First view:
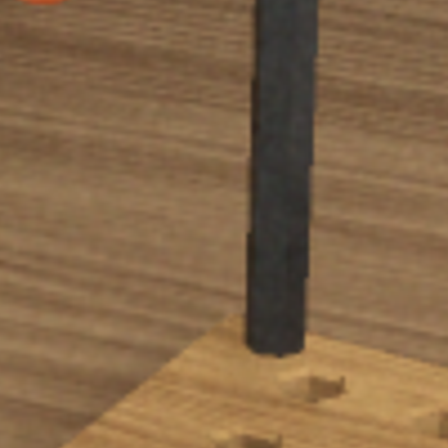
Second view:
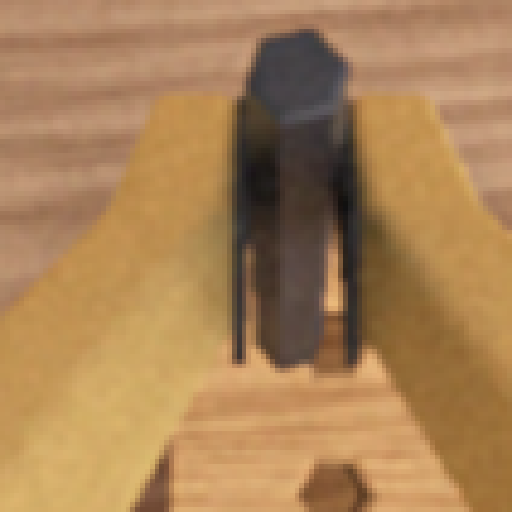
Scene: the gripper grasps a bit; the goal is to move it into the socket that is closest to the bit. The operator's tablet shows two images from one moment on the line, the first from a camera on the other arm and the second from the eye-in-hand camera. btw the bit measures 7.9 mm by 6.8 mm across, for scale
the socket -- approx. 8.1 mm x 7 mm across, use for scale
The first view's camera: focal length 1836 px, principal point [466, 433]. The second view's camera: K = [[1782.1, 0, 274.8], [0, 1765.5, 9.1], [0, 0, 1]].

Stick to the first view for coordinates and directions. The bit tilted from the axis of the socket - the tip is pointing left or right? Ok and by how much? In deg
0°
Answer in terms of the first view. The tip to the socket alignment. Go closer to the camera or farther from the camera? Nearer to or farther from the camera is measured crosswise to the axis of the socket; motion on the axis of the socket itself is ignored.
Closer
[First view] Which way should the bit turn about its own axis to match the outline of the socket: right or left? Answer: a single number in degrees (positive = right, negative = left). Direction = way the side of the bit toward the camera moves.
-12
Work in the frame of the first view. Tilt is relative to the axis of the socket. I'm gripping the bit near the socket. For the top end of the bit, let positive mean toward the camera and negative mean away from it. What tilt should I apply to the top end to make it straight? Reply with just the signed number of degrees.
11
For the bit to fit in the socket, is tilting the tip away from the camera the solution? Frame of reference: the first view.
Yes
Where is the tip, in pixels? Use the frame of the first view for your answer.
[274, 349]
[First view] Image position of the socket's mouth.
[310, 384]
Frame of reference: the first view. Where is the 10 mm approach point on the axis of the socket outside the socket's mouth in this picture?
[313, 313]
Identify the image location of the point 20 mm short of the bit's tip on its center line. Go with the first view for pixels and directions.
[279, 193]
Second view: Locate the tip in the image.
[289, 340]
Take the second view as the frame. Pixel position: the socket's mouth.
[330, 340]
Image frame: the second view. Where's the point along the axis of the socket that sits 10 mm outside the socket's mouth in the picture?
[340, 334]
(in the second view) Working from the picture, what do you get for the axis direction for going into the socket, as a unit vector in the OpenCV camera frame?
[-0.08, 0.25, 0.97]
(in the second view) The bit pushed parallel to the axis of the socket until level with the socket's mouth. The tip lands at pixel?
[286, 342]
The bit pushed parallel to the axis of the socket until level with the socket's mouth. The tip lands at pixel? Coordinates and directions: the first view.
[273, 374]
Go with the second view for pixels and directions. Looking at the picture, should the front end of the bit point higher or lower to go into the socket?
higher
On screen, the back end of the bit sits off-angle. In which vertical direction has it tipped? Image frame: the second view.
Up
